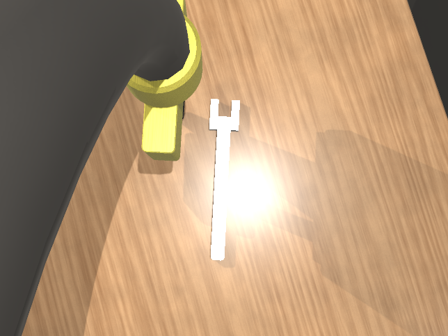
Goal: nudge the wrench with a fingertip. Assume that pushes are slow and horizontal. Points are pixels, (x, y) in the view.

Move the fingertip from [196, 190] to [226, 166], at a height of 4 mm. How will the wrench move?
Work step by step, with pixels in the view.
In the view, it goes mostly right.
The center of mass is at [221, 171].
The push's line passes through the center of mass.
Pushing right, through the center of mass, slides it with almost no turn.
Answer: It slides along with almost no turn.
